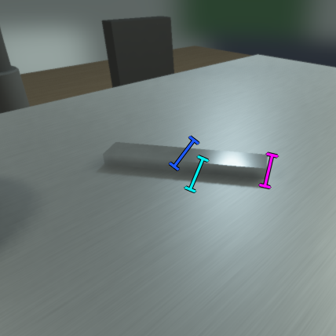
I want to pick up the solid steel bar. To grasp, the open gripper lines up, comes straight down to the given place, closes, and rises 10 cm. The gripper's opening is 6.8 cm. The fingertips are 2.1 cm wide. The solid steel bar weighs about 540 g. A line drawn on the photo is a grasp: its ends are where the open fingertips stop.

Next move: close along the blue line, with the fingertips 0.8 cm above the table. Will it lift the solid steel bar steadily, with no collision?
Yes
